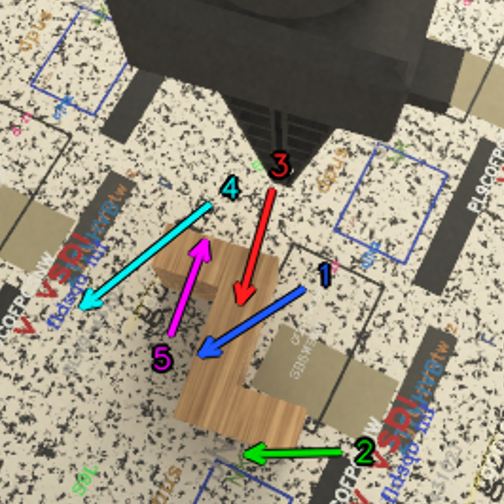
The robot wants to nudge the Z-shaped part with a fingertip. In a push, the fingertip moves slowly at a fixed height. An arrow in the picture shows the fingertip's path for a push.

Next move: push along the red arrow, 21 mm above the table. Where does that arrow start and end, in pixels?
From [272, 190] to [240, 301]

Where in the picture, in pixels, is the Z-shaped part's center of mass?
[230, 342]

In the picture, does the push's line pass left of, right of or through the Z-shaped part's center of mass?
Through it

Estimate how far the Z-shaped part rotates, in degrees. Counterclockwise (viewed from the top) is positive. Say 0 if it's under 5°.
0
